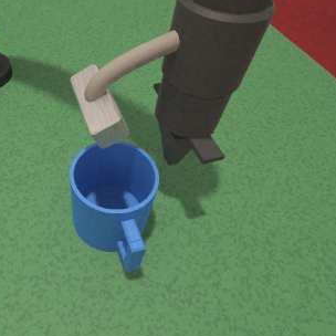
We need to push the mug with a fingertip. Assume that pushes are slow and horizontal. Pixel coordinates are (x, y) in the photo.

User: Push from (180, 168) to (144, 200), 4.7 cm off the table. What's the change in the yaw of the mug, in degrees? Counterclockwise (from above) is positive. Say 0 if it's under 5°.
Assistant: -7
